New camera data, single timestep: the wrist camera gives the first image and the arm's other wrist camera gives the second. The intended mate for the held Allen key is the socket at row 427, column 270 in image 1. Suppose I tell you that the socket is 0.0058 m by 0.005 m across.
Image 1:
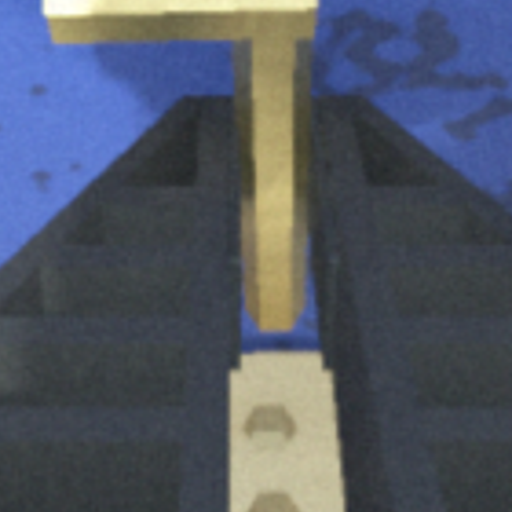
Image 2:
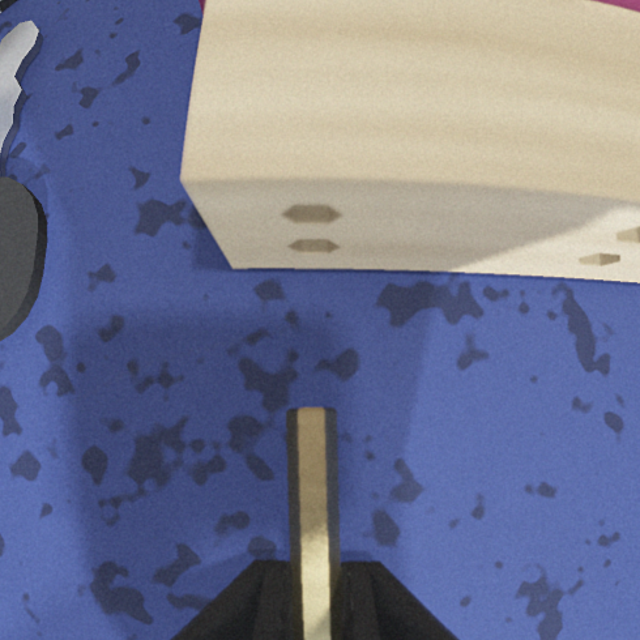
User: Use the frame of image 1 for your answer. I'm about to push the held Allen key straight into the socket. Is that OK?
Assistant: No. Tilt the held Allen key's rear end 2° to the right, pivoting on its tip. Move the held Allen key 4.0 mm nearer to the camera. Then slide it straight in.
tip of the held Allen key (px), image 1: (274, 309)
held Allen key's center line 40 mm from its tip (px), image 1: (271, 12)
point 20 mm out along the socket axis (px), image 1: (276, 332)
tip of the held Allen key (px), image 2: (311, 408)
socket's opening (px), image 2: (313, 246)
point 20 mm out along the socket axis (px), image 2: (310, 436)
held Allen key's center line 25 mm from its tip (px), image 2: (317, 626)
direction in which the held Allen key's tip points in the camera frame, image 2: [-0.02, -0.99, 0.11]
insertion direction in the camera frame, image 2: [0.01, -0.99, 0.11]
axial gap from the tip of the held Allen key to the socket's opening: 17.0 mm
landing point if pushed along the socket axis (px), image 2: (313, 257)
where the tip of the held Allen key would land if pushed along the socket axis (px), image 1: (269, 391)
